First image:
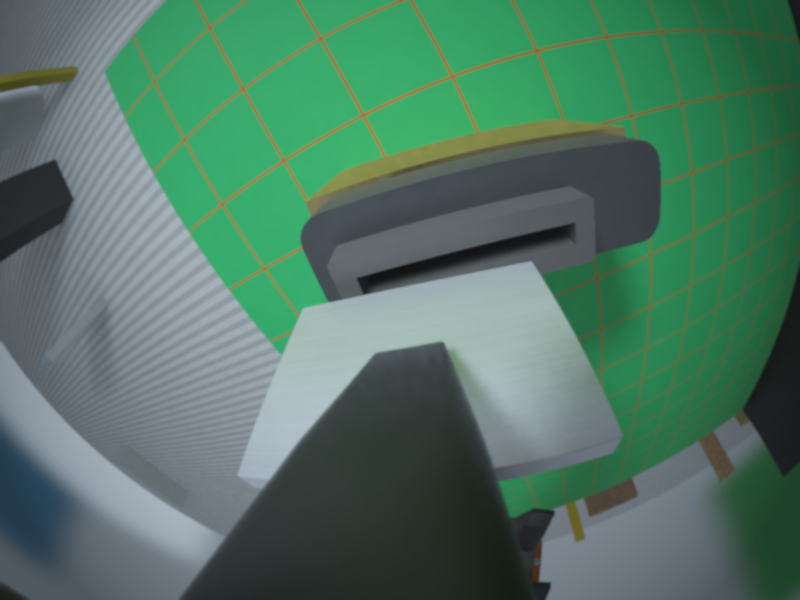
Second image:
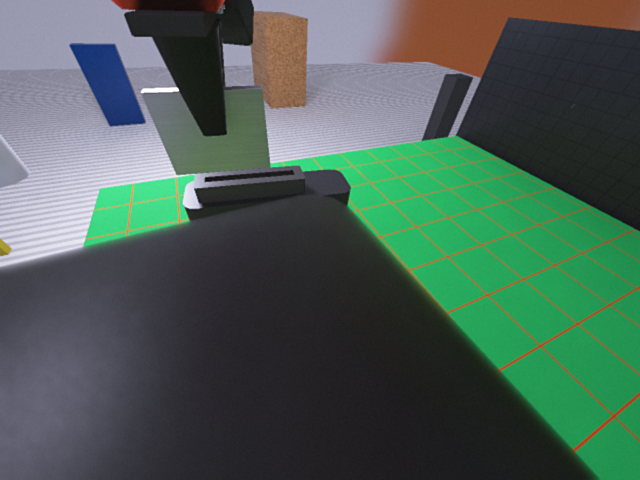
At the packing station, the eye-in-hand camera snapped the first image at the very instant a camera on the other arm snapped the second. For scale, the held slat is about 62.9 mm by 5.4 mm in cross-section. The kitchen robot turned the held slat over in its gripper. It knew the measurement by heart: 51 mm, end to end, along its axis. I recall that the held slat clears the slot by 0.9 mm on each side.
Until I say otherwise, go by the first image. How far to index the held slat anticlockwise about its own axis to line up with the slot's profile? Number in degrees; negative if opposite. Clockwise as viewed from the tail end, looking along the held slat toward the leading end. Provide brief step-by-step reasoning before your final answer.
Across its leading end, its midline runs from (307, 315) to (531, 269)
Matched to the slot, that would run from (309, 318) to (531, 266)
So it's rolled about 2° clockwise
Answer: 2
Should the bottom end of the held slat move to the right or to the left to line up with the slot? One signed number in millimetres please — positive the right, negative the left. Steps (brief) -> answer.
Leading end at (414, 293), slot at (470, 259)
Gap along the axis ≈ 7.6 mm
Pushed straight in, it lands at (413, 279)
Its miss has a component of 60.3 px to the left
Scale that way ≈ 3.59 px/mm
Offset = 60.3 / 3.59 = 16.8 mm
Answer: 16.8
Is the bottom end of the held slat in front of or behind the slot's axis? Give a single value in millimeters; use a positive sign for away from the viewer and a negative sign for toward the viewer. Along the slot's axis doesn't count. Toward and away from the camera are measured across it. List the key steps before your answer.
The first image: leading end at (414, 293), slot at (470, 259)
The second image: leading end at (225, 169), slot at (251, 175)
Let g be the gap along the axis, d the offset away from the first image's camera, and s the offset to the right in the first image
s ≈ -16.8 mm
In the first image it looks 2.3 mm out along the axis: 0.46 g + 0.87 d + 0.19 s = 2.3
In the second image it looks 5.7 mm out along the axis: 0.87 g - 0.5 d - 0.01 s = 5.7
Solving: g = 7.7 mm, d = 2.3 mm
Answer: 2.3
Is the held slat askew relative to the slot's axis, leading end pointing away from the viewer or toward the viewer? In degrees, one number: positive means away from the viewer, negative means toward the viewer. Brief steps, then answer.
If it were straight, the held slat would be seen about 31° from end-on
It's seen about 34° from end-on
Its tail end leans 34 - 31 = 3° away from the viewer, so its leading end points toward the viewer
Answer: -3
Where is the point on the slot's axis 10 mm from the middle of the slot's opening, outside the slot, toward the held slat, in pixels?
(478, 276)
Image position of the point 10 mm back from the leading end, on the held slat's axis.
(414, 317)
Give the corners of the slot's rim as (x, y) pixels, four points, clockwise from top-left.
(356, 277), (575, 222), (576, 245), (364, 298)
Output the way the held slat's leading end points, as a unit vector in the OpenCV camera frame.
[0.04, -0.58, 0.81]
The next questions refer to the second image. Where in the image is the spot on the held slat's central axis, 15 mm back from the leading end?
(220, 149)
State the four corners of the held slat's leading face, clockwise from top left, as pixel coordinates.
(177, 171), (270, 163), (270, 167), (176, 175)
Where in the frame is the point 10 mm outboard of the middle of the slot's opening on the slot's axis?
(249, 163)
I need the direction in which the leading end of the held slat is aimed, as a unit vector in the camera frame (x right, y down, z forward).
[-0.03, 0.67, 0.74]
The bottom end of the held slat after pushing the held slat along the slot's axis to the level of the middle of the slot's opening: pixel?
(227, 178)
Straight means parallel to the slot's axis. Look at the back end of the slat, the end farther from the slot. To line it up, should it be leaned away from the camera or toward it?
Away
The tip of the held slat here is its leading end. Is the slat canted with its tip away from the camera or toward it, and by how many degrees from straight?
Tip away from the camera, 3°
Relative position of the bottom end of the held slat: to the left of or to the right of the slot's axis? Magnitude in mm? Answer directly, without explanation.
left, 16.9 mm
